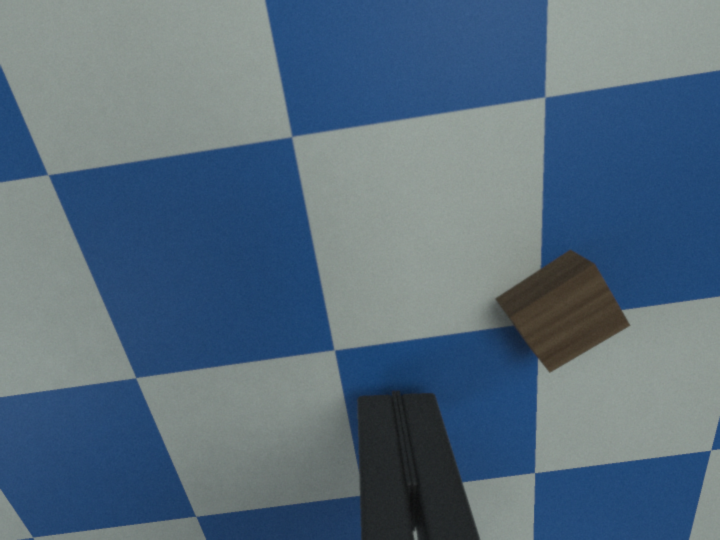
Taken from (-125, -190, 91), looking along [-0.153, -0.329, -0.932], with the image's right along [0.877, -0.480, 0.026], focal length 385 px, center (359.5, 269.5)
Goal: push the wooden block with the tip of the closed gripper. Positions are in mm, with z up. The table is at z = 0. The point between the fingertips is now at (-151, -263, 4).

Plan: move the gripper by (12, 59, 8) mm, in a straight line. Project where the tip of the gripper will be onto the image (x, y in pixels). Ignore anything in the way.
(323, 217)

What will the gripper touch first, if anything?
Nothing
